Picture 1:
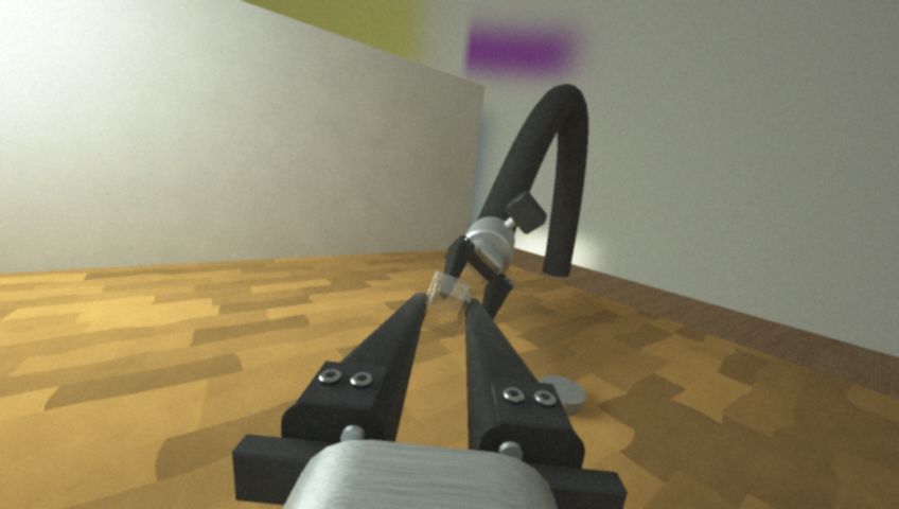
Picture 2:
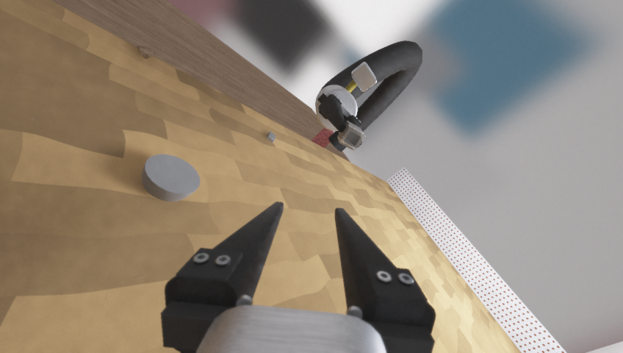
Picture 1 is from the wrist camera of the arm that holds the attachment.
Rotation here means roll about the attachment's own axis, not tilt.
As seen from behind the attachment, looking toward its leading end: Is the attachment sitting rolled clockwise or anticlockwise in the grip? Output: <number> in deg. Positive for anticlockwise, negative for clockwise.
-15
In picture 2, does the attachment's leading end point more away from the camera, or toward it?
Toward
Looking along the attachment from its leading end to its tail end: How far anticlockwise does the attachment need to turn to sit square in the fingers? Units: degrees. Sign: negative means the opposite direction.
-15
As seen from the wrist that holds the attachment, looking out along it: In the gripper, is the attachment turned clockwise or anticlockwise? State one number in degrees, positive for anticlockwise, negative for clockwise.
-15
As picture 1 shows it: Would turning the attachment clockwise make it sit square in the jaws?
No
